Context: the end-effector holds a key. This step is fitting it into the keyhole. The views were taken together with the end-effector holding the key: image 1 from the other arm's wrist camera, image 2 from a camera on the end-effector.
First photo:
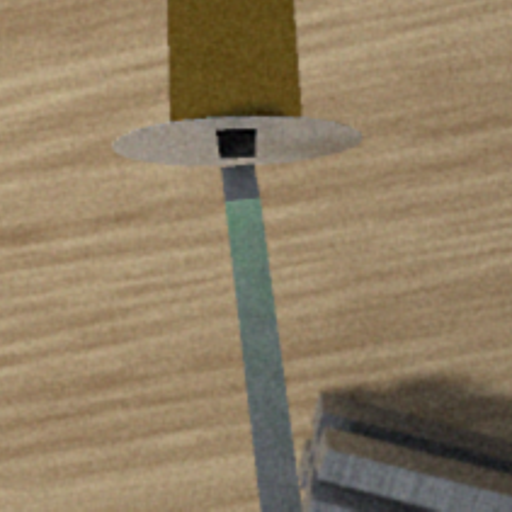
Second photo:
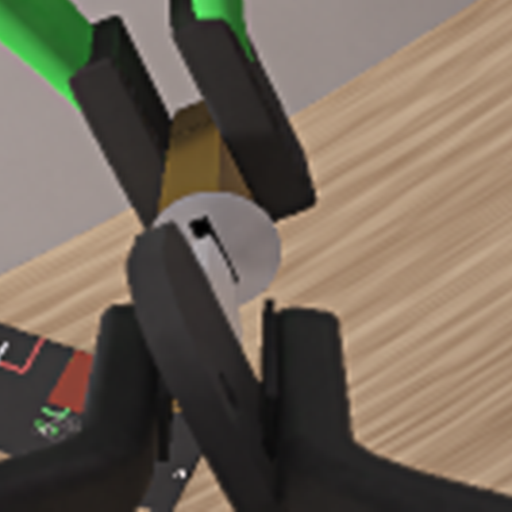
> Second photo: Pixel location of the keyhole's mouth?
(213, 252)
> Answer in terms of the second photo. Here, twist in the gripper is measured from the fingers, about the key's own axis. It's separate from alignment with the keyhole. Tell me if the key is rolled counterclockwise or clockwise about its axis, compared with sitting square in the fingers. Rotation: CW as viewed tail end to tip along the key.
counterclockwise
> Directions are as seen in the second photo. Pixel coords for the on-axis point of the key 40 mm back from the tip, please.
(212, 383)
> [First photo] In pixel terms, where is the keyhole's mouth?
(237, 143)
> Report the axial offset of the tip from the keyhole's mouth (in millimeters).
1.5 mm
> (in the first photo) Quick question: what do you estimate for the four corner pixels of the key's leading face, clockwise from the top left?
(221, 167), (254, 163), (254, 178), (222, 182)
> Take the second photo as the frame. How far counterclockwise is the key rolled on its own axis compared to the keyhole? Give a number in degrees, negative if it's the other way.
0
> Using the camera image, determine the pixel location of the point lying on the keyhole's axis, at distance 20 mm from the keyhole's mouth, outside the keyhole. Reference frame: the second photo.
(210, 334)
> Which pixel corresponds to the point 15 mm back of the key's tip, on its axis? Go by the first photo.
(273, 457)
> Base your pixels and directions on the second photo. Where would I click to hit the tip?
(218, 267)
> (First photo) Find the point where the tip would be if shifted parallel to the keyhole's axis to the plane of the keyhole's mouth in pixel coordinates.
(237, 147)
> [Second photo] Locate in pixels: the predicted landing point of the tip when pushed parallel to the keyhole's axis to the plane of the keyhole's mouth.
(218, 261)
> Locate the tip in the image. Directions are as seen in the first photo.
(238, 172)
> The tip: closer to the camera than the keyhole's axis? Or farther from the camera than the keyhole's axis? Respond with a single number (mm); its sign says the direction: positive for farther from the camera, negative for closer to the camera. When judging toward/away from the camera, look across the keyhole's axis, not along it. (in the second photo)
+1.2
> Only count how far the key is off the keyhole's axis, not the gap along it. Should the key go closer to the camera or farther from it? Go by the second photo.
Closer
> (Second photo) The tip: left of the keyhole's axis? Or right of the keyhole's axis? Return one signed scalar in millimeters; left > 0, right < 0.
-0.5
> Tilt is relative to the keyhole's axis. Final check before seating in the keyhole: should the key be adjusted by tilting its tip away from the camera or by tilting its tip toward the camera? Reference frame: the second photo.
It should be adjusted by tilting its tip 11° toward the camera.
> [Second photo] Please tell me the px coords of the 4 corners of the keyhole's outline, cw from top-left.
(187, 222), (206, 214), (239, 281), (220, 288)
